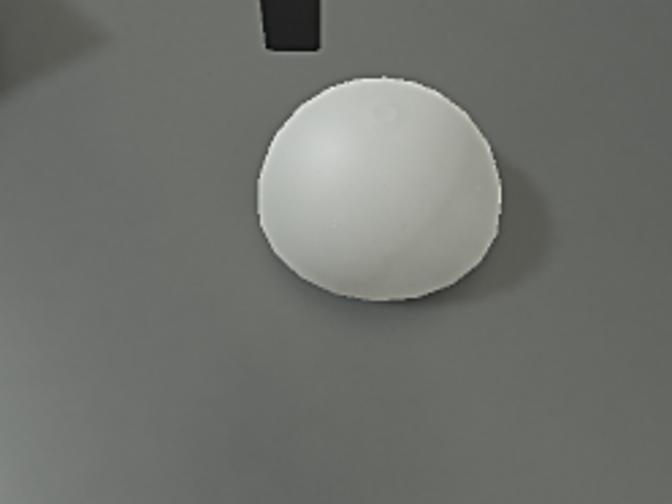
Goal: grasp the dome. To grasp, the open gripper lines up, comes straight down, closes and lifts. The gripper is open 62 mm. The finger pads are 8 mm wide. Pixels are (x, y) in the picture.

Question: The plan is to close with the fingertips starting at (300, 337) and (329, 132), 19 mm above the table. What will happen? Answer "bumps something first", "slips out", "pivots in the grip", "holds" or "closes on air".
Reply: bumps something first
